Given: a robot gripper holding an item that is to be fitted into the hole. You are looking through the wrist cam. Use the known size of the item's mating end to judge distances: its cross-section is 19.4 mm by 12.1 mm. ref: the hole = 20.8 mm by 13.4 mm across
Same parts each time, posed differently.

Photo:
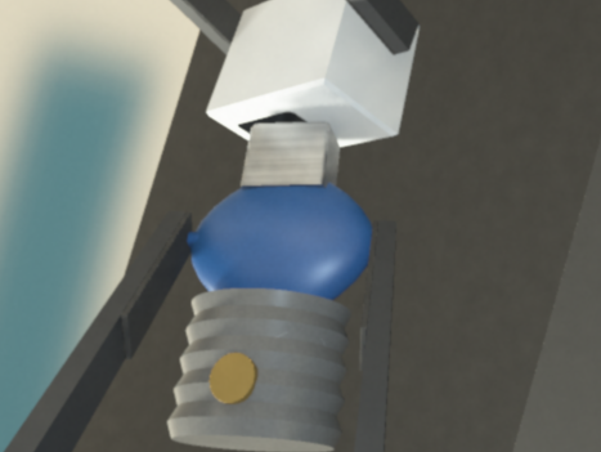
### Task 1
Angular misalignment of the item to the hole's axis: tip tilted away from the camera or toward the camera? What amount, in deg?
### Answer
3 degrees away

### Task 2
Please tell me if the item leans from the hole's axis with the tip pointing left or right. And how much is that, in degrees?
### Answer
7 degrees left

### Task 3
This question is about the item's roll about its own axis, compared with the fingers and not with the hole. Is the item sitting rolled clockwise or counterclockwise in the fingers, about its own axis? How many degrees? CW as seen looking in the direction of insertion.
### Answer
9 degrees counterclockwise

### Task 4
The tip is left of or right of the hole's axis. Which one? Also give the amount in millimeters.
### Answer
4.0 mm right

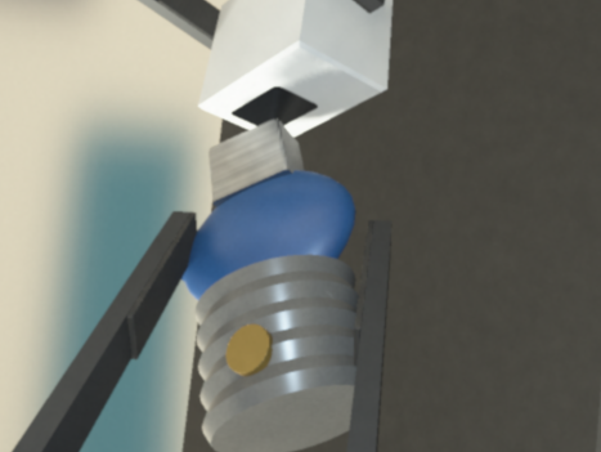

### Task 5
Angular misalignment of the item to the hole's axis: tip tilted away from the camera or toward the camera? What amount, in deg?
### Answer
15 degrees away

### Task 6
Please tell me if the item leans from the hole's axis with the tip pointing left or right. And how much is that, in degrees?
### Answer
14 degrees left

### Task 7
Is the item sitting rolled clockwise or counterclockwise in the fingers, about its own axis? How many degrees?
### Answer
21 degrees counterclockwise

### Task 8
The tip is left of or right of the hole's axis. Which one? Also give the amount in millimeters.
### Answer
3.4 mm left

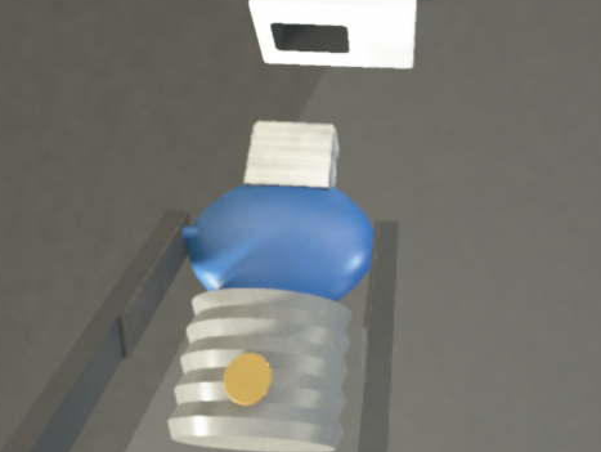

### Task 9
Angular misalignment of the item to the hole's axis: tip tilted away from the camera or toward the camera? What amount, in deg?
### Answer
0 degrees

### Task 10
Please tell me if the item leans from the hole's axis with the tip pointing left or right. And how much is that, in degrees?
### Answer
0 degrees

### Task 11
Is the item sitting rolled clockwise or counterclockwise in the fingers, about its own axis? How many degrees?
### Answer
0 degrees

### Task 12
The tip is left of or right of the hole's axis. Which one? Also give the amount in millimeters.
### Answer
0.0 mm

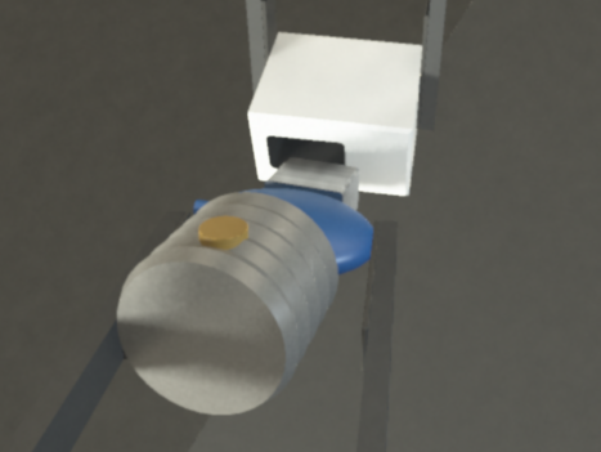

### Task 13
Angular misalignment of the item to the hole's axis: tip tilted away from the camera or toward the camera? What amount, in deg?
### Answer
25 degrees away

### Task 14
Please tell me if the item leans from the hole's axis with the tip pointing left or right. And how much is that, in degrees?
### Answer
13 degrees right

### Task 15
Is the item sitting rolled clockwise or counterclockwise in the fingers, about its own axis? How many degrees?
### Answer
2 degrees clockwise

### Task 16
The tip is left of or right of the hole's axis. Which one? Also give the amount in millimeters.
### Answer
6.1 mm right

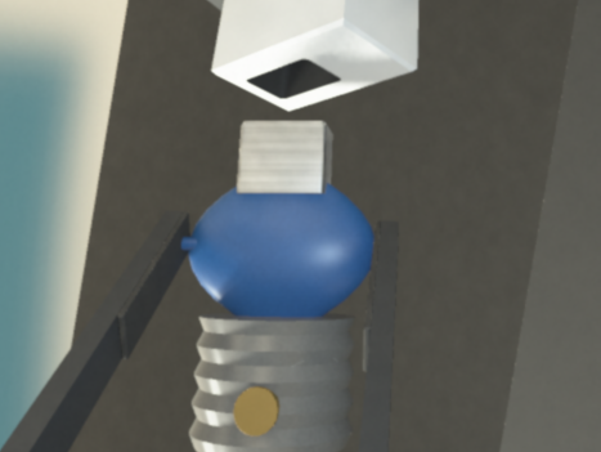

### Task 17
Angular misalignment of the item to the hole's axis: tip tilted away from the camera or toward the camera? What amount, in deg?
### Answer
11 degrees toward

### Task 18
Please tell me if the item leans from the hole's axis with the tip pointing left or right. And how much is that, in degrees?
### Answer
3 degrees left

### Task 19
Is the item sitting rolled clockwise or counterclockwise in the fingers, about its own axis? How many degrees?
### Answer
2 degrees counterclockwise

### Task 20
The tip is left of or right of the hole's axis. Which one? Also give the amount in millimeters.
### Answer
0.1 mm right

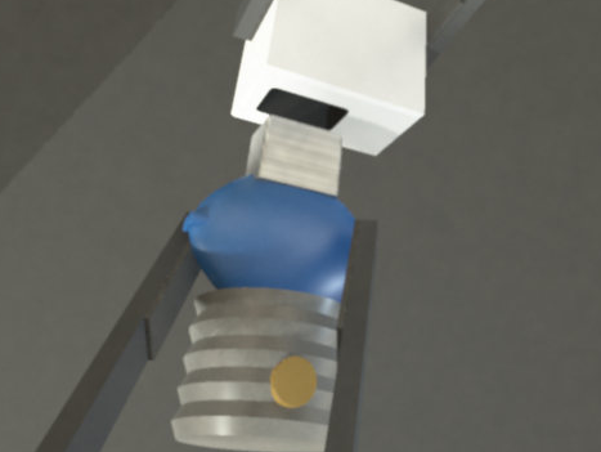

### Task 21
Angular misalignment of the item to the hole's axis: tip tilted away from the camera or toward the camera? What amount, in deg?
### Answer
0 degrees

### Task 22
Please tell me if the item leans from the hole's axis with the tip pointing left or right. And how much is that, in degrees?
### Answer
0 degrees

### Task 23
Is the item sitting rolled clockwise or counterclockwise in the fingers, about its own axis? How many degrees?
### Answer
28 degrees clockwise

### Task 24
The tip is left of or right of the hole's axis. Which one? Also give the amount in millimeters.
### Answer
0.3 mm left
